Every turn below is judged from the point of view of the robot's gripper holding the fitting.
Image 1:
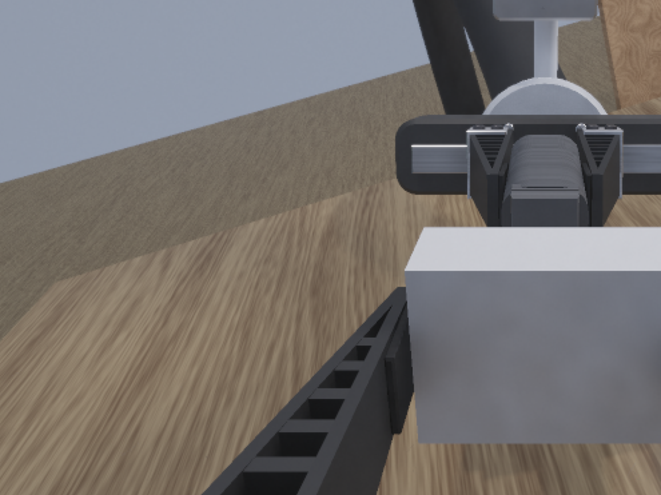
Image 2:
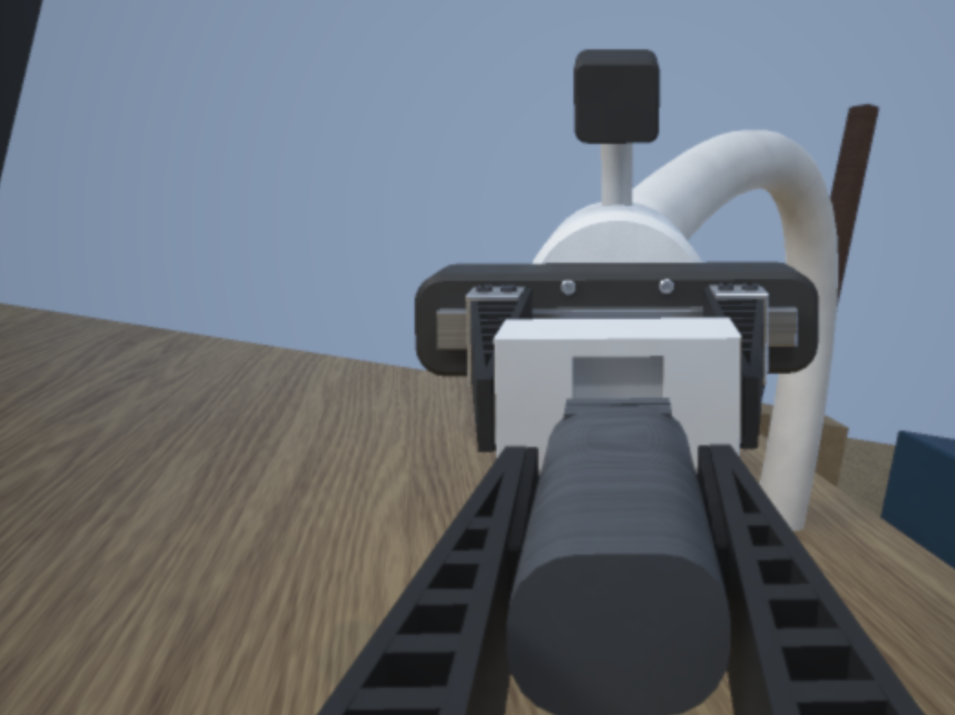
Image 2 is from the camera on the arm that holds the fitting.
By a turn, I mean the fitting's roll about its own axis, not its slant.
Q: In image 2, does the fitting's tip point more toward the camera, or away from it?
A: Away
